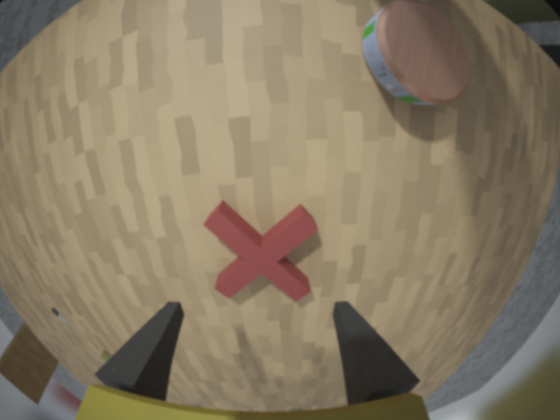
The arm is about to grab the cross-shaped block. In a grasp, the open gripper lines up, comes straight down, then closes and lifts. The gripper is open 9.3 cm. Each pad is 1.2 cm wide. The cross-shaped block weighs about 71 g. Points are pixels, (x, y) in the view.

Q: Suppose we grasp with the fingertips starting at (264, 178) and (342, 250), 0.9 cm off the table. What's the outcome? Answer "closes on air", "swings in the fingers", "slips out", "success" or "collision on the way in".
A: success
